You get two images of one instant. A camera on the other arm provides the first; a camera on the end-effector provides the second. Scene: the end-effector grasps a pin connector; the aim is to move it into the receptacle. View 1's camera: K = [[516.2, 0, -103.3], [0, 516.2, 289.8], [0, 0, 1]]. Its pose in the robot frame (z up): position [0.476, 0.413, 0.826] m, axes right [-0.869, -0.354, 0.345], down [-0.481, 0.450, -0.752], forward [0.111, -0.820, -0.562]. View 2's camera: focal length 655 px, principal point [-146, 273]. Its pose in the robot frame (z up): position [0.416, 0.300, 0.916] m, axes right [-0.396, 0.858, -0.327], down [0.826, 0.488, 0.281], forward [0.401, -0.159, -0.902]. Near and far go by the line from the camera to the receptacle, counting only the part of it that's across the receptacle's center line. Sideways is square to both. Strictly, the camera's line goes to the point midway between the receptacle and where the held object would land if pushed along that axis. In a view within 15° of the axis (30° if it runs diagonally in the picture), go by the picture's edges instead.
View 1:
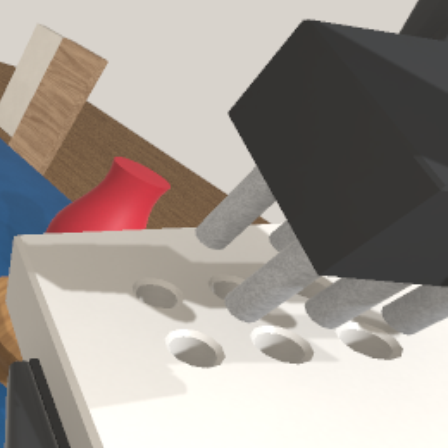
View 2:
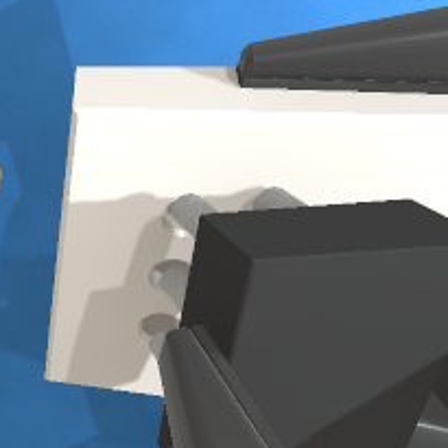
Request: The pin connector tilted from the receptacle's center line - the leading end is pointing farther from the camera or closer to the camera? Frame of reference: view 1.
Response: Farther
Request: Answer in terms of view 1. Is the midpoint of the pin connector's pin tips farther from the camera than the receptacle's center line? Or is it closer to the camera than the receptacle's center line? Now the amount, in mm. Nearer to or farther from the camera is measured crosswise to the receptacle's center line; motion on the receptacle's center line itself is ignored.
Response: Farther, 4.5 mm
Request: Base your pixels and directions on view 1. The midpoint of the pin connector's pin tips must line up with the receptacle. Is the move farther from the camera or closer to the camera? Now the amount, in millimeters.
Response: Closer, 4.5 mm
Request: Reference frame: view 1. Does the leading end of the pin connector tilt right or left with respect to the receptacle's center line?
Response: Left
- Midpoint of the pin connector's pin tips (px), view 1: [302, 277]
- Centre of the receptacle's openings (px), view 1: [256, 314]
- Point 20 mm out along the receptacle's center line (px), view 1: [322, 192]
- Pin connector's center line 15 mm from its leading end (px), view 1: [403, 205]
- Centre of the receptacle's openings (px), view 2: [211, 280]
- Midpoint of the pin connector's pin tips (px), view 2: [213, 276]
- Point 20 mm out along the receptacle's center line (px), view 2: [228, 367]
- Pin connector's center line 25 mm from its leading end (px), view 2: [312, 376]
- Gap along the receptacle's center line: 5.6 mm
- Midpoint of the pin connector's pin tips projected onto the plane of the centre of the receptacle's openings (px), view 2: [209, 255]
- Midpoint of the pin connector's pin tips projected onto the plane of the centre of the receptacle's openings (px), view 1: [285, 307]
